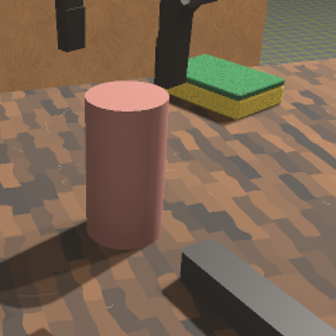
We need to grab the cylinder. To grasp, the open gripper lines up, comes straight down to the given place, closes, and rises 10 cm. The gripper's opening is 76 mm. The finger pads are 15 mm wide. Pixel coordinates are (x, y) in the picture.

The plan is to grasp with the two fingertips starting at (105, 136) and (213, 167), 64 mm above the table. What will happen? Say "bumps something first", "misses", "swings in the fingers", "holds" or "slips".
bumps something first
